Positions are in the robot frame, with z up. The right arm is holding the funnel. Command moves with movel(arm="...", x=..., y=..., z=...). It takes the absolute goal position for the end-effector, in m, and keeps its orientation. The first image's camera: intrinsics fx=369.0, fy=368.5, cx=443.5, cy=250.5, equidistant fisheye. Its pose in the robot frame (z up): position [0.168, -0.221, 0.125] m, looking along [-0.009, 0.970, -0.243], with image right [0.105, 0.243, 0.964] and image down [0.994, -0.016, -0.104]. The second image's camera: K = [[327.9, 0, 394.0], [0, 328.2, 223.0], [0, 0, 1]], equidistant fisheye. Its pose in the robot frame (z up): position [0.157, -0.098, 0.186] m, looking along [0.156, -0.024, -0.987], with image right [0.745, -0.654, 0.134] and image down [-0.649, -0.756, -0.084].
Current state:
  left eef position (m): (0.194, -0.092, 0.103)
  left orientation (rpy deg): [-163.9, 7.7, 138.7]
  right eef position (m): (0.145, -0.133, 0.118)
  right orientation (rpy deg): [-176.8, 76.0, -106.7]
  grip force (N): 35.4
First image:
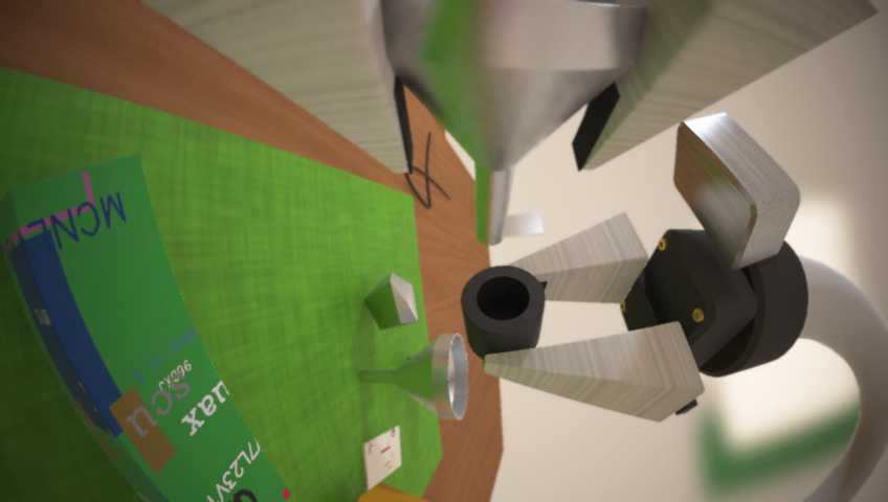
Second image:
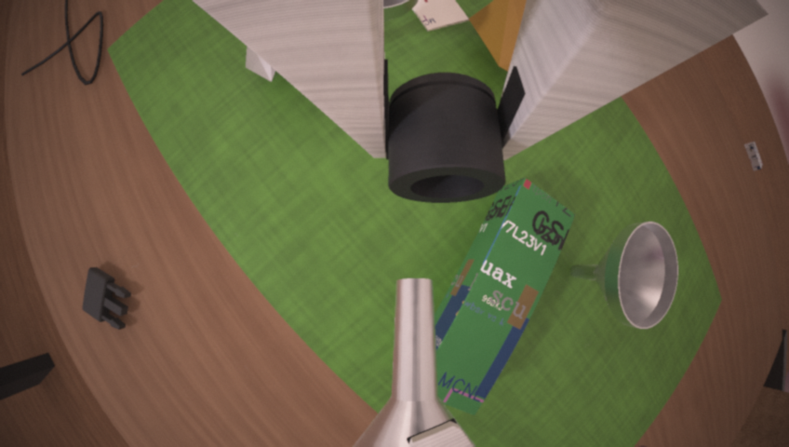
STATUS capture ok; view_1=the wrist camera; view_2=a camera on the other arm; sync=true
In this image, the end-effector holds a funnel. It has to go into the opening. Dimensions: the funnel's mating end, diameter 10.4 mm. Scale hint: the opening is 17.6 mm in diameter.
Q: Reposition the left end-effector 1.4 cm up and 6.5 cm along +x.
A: movel(arm="left", x=0.259, y=-0.092, z=0.117)
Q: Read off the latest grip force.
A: 35.4 N
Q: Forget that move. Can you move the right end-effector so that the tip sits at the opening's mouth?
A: movel(arm="right", x=0.165, y=-0.122, z=0.119)
